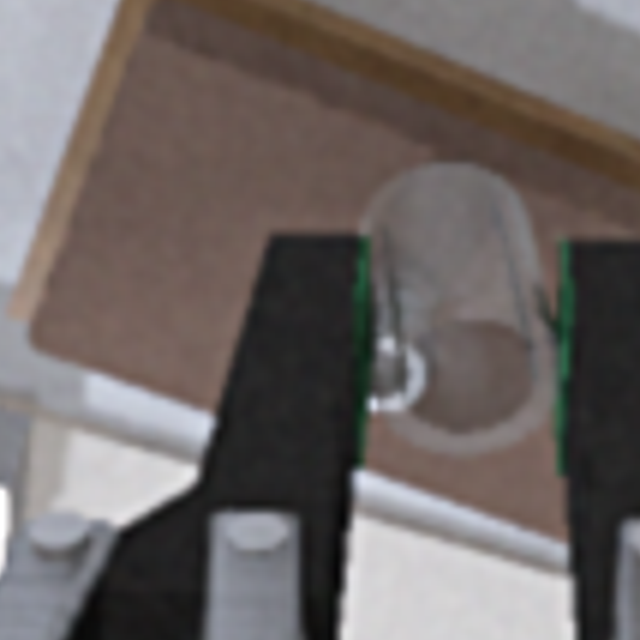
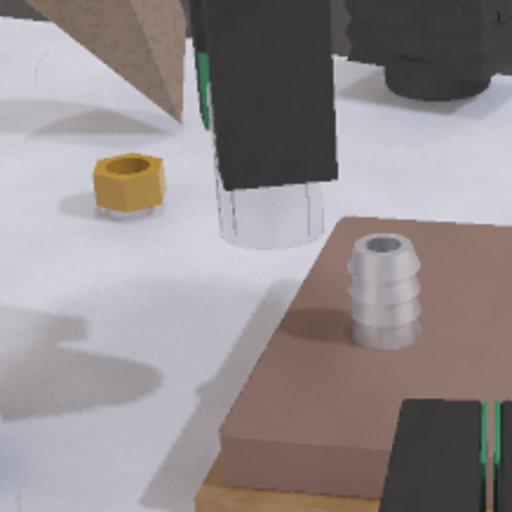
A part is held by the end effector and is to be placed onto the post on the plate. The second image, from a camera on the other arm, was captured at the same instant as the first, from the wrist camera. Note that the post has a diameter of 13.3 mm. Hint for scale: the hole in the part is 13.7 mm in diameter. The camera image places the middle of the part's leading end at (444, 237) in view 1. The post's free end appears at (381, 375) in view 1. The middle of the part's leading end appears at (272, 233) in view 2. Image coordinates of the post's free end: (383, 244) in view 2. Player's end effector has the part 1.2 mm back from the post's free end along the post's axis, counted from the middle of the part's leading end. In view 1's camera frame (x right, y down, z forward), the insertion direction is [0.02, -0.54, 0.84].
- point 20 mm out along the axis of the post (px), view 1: (372, 478)
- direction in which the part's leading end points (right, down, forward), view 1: [-0.09, -0.55, 0.83]
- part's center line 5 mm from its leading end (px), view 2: (270, 207)
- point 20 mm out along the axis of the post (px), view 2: (379, 138)
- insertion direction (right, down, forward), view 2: [0.00, 0.84, 0.55]
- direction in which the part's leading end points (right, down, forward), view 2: [0.01, 0.89, 0.45]
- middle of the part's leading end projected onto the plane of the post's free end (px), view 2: (273, 239)
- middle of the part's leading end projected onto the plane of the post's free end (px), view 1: (444, 232)
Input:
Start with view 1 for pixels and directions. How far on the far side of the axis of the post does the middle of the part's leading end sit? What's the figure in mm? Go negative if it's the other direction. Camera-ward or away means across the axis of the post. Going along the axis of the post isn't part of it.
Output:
-19.4
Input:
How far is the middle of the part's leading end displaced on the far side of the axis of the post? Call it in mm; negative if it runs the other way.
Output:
-19.4
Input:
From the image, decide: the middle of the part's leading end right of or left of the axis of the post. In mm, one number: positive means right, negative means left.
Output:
6.2
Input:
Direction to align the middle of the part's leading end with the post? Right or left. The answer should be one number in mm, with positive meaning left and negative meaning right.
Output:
6.2
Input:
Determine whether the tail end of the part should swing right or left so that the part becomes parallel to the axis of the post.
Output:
left
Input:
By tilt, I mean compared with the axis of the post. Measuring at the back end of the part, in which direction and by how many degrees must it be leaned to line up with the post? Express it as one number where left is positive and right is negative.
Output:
+6°
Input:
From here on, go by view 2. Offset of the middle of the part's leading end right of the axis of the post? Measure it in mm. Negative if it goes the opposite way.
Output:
-19.9
